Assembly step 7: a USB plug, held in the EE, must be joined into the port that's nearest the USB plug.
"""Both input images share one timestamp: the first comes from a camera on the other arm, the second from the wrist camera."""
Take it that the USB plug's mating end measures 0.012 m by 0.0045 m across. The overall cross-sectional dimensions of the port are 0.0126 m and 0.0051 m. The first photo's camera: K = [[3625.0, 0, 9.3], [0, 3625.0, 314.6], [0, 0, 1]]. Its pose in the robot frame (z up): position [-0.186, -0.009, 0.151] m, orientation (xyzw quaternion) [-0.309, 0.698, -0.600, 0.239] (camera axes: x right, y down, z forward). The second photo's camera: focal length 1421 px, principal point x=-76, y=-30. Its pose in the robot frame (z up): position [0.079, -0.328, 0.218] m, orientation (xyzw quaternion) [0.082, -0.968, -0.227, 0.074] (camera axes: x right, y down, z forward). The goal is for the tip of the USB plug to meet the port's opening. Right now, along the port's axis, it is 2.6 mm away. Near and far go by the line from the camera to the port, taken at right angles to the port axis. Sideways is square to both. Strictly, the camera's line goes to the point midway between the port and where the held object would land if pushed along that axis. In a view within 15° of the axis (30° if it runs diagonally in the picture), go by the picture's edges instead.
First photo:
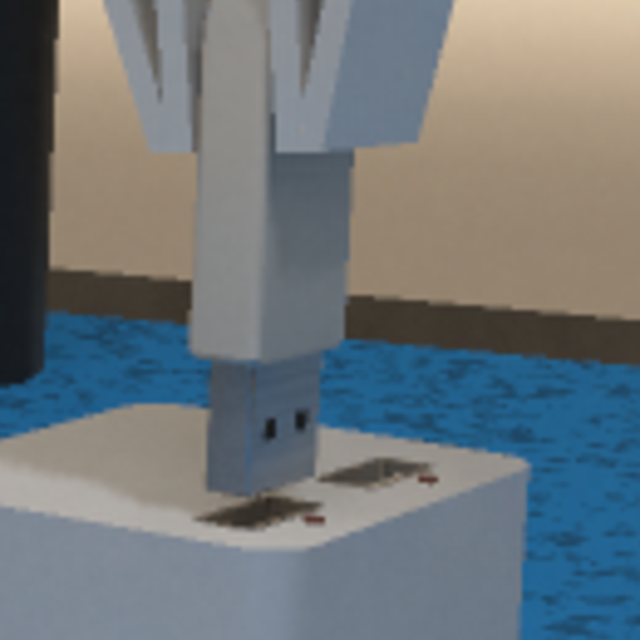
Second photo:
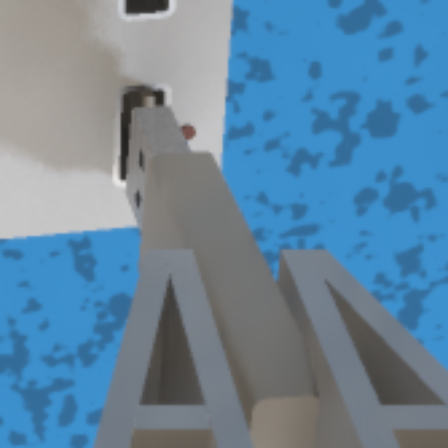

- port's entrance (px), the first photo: x=260, y=513
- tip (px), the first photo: x=260, y=484
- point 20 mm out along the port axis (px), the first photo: x=271, y=290
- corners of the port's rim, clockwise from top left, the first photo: x=200, y=520, x=268, y=497, x=318, y=505, x=250, y=529
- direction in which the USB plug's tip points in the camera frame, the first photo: [-0.04, 0.99, 0.16]
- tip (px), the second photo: x=147, y=149
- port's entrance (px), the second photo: x=141, y=135
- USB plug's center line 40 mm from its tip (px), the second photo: x=254, y=398
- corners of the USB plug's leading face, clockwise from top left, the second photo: x=131, y=106, x=170, y=104, x=162, y=191, x=124, y=193
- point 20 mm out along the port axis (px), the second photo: x=187, y=241
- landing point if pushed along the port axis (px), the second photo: x=141, y=137
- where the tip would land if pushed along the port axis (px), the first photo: x=259, y=513
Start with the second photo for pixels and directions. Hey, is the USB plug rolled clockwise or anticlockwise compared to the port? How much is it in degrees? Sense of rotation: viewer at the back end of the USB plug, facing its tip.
clockwise, 2°
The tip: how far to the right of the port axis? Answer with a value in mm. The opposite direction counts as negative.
-0.1
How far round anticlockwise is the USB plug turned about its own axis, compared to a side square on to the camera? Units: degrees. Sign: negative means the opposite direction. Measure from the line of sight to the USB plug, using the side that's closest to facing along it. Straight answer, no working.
-23
